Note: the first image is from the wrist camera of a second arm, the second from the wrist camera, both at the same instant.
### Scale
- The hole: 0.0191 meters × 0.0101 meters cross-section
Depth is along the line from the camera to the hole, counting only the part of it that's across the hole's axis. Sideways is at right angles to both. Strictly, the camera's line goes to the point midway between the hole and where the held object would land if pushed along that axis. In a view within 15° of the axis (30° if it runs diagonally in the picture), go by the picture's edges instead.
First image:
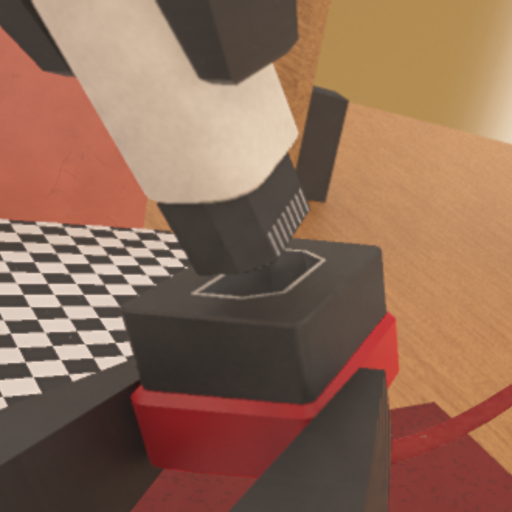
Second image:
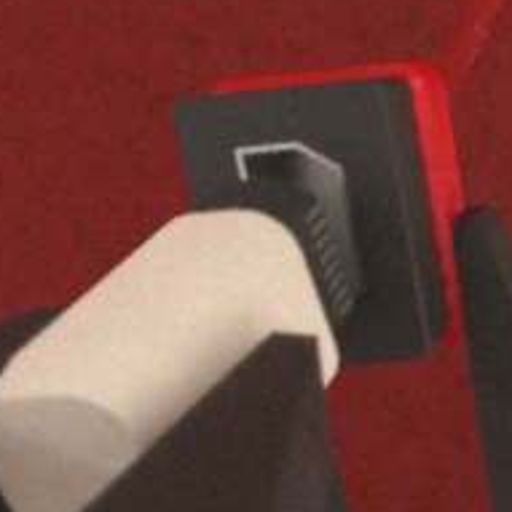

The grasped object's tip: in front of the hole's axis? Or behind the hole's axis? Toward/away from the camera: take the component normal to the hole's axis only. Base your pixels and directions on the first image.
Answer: In front

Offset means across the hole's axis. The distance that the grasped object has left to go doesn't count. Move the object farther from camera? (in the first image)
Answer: Yes

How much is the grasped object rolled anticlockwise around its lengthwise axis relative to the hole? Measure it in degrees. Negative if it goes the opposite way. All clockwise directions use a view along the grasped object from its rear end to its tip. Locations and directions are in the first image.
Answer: 1

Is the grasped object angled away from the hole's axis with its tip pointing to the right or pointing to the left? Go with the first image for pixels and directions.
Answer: Right

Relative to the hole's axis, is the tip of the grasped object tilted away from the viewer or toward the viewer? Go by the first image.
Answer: Away
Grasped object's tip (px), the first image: (262, 235)
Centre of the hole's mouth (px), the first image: (269, 272)
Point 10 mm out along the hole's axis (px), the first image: (257, 204)
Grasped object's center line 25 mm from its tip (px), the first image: (173, 46)
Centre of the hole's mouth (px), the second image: (304, 233)
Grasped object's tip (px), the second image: (294, 255)
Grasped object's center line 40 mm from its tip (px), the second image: (94, 485)
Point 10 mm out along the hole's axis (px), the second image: (271, 247)
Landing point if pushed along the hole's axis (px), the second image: (313, 246)
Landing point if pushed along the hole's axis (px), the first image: (268, 276)
